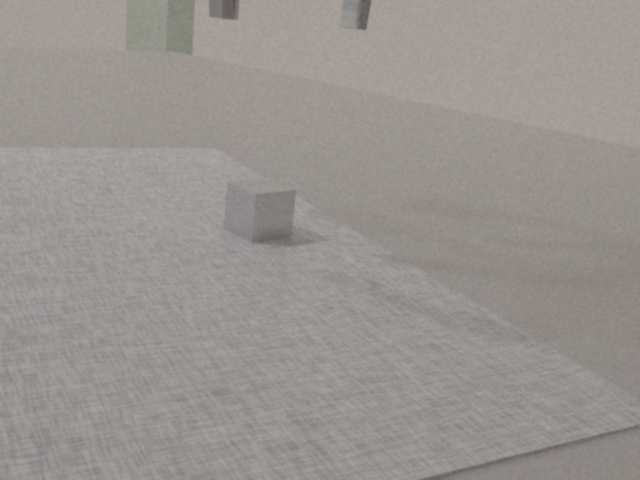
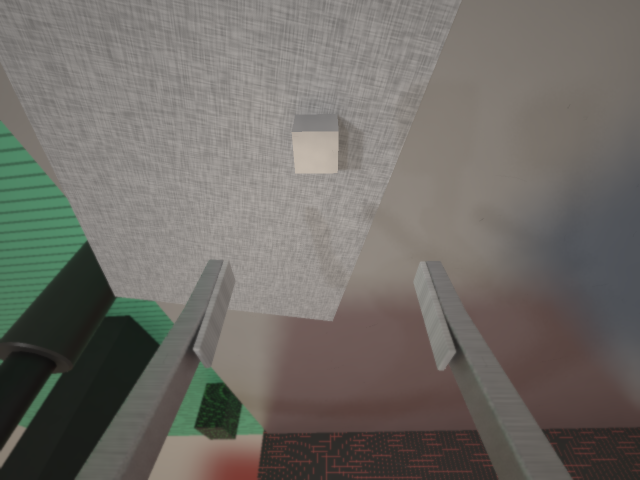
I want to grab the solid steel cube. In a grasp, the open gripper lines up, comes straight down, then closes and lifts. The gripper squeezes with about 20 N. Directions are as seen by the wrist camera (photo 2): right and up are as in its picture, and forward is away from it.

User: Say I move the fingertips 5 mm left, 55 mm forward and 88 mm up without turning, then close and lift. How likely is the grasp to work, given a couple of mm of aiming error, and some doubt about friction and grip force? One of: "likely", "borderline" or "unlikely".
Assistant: borderline
